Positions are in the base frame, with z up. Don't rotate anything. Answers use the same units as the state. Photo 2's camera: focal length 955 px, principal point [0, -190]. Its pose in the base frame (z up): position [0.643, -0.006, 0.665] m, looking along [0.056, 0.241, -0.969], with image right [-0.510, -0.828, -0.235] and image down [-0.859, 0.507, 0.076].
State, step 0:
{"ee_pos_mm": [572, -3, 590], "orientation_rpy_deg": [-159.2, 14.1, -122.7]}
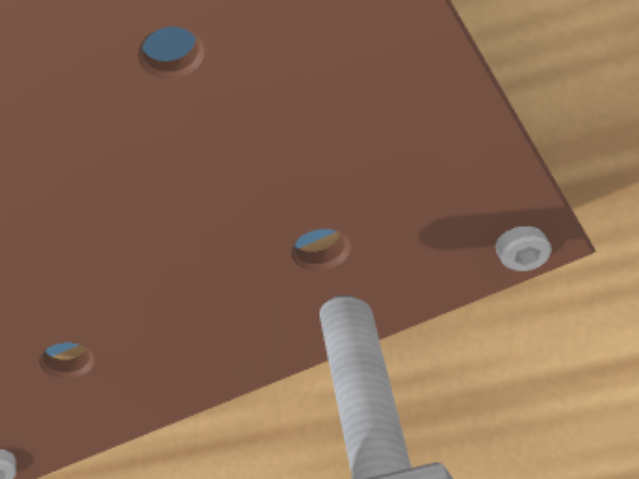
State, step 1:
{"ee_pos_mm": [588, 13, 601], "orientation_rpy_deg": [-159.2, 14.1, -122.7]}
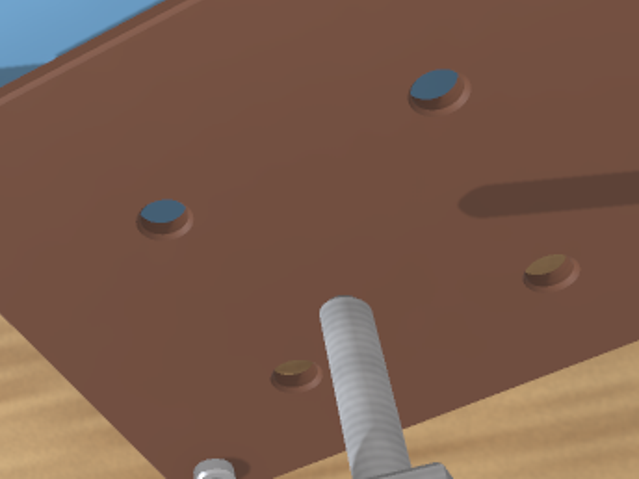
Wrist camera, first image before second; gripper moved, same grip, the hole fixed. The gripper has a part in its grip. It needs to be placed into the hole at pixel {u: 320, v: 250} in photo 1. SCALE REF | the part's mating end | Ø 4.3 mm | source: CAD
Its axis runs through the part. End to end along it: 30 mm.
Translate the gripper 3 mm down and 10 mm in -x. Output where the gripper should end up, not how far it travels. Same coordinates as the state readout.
[578, 13, 598]
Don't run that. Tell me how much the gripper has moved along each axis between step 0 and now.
[16, 16, 11]
